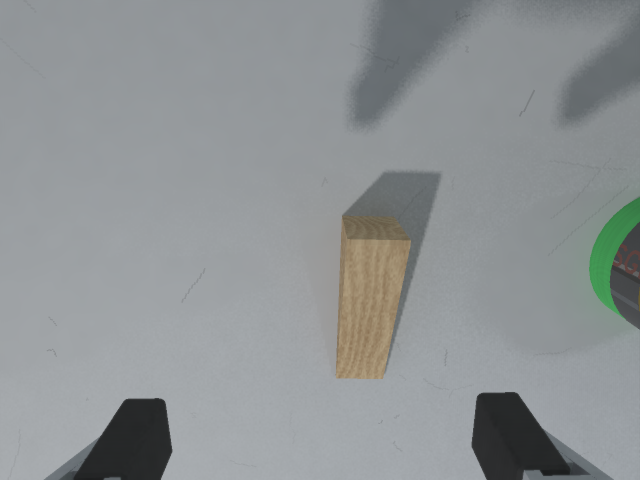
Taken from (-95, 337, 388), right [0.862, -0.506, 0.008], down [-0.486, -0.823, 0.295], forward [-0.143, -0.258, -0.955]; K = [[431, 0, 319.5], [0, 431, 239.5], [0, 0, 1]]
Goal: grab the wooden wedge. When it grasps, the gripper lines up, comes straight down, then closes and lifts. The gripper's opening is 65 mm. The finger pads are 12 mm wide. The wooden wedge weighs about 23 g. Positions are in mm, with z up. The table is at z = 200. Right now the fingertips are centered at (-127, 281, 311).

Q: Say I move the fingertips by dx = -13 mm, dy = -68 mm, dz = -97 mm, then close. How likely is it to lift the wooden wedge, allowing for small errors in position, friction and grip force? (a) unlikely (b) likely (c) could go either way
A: a

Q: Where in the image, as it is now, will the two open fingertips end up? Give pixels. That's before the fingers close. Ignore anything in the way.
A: (300, 395) and (437, 393)
